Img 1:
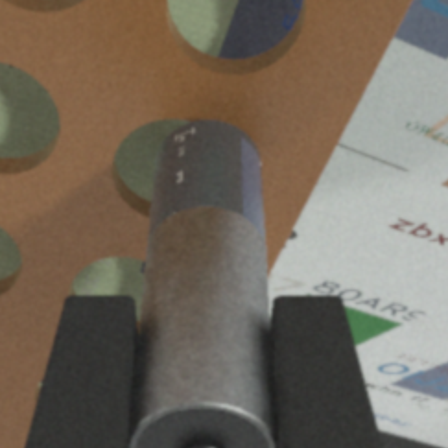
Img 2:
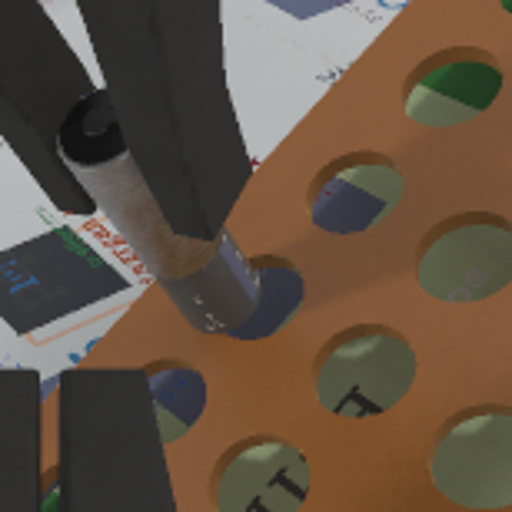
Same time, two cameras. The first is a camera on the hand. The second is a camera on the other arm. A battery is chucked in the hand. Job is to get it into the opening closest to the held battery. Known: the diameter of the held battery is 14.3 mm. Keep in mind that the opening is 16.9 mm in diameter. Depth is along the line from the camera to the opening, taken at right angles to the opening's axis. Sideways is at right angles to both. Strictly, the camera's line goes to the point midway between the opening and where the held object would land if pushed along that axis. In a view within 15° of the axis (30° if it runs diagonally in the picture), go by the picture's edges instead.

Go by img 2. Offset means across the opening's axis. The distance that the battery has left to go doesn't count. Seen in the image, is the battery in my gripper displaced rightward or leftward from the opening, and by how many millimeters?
Leftward, 5.1 mm
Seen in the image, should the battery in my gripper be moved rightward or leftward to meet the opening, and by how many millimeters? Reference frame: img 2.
Rightward, 5.1 mm
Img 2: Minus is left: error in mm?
-5.1 mm
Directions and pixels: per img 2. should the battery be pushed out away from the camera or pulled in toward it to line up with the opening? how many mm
pulled in toward the camera, 2.3 mm
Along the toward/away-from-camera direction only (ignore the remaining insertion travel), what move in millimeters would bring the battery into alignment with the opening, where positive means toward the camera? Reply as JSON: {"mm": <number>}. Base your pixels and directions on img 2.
{"mm": 2.3}
